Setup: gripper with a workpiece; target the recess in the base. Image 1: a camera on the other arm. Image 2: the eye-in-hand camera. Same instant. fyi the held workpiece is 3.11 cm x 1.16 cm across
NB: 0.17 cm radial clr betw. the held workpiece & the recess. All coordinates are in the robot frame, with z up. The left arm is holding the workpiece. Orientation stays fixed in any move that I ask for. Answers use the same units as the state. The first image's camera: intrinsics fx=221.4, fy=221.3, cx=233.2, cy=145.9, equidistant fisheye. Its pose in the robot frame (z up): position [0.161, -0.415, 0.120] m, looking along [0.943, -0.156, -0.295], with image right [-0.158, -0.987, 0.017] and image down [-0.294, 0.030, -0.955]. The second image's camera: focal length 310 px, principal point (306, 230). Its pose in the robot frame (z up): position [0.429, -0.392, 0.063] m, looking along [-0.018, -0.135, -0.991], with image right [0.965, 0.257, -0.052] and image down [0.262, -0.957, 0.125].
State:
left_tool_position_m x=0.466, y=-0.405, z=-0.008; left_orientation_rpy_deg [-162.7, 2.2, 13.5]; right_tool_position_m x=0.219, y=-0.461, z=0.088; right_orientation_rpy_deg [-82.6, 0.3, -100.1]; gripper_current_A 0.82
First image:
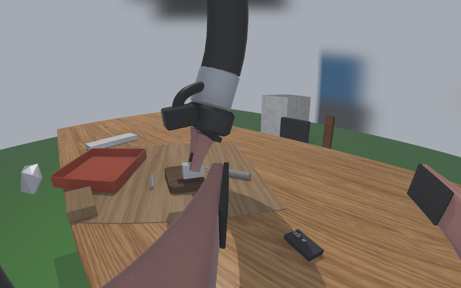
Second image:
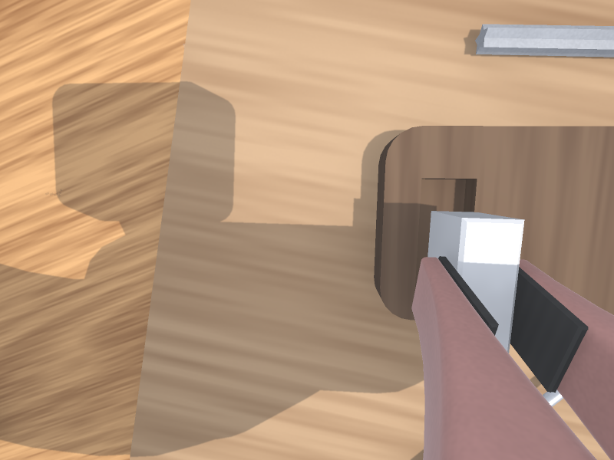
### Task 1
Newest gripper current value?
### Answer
0.82 A

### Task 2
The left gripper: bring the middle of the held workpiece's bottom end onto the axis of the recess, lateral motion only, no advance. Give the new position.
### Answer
x=0.465, y=-0.398, z=-0.008
